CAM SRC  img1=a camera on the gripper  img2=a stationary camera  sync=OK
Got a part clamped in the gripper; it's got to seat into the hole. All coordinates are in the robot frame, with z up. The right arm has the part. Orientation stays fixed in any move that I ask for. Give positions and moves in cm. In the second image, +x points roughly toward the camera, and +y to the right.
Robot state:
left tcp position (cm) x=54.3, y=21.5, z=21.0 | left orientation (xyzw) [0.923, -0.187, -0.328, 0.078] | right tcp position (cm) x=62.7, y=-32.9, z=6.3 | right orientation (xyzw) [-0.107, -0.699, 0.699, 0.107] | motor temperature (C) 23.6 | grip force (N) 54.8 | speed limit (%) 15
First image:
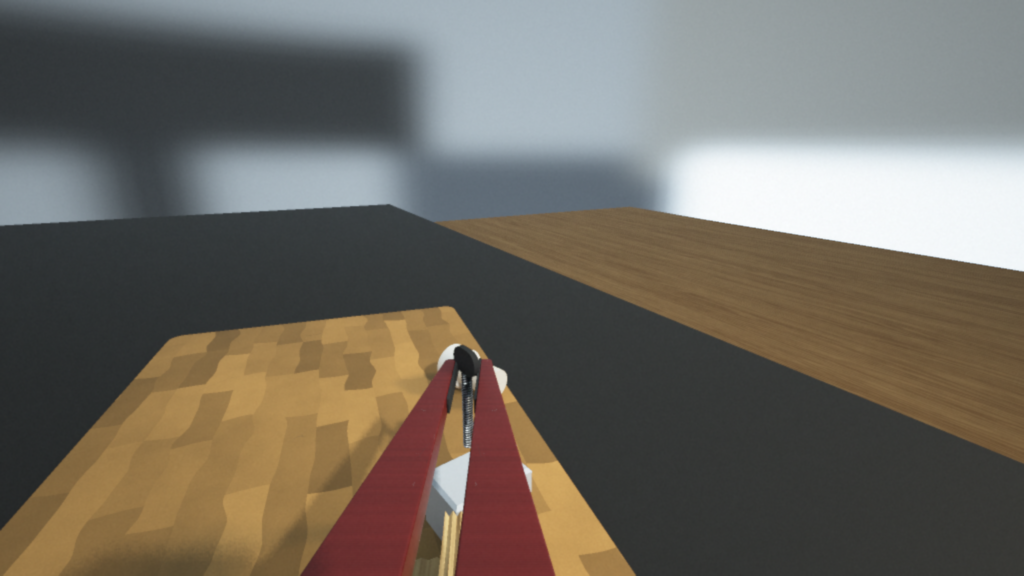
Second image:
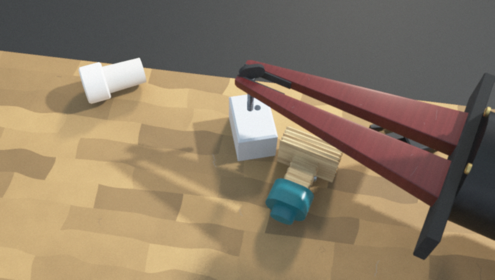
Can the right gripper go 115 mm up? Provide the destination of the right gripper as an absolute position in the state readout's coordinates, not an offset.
x=62.7, y=-32.9, z=17.8
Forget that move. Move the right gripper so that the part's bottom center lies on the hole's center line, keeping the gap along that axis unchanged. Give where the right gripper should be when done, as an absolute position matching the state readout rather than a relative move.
x=61.8, y=-32.6, z=6.3
